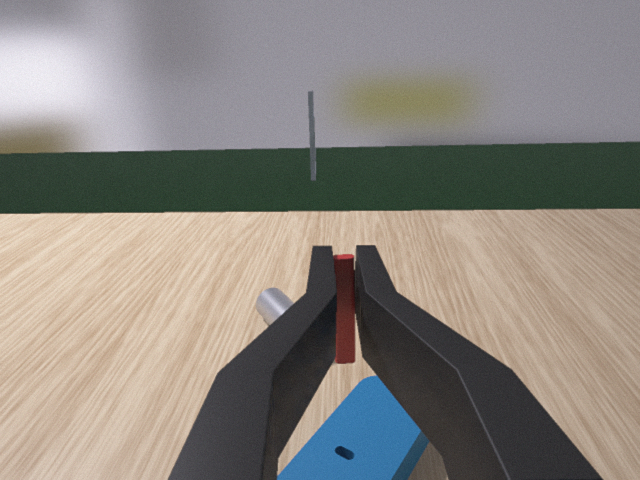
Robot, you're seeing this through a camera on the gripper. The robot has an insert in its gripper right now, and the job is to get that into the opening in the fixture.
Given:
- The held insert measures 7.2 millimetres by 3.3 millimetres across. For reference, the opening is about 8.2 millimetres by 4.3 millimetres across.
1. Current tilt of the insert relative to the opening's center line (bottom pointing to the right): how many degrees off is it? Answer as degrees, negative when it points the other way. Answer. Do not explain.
0.6
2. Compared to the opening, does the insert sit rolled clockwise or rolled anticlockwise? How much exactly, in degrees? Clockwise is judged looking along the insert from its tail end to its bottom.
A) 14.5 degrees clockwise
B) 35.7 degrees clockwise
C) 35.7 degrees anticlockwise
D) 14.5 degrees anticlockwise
C
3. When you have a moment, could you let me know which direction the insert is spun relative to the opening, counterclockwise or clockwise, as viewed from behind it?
Counterclockwise
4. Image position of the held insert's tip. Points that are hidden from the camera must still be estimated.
[345, 360]
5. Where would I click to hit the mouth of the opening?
[344, 452]
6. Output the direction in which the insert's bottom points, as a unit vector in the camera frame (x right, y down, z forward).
[0.04, 0.91, 0.41]
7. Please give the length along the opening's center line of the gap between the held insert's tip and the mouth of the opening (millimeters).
43 mm
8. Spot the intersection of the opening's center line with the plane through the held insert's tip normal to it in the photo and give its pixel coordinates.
[343, 362]
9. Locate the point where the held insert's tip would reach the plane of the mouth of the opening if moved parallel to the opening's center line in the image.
[346, 451]
